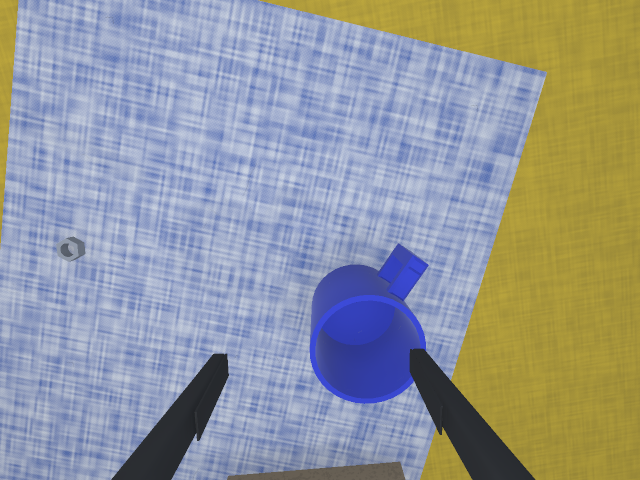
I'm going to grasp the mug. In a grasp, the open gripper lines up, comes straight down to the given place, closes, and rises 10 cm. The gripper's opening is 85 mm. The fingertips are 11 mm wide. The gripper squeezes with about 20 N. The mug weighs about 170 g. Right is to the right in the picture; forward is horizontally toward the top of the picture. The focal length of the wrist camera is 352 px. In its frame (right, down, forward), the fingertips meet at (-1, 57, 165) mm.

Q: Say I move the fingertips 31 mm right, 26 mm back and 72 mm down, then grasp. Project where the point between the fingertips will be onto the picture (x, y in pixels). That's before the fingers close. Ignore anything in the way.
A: (364, 343)

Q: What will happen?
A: It's held firmly, and lifts cleanly.

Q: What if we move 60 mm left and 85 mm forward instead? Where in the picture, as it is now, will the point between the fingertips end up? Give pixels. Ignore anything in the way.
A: (179, 178)

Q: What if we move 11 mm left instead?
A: (295, 362)

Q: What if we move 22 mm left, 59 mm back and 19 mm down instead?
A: (279, 443)

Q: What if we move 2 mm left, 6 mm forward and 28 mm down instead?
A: (315, 326)

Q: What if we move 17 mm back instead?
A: (318, 395)

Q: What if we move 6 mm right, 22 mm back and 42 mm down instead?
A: (328, 360)
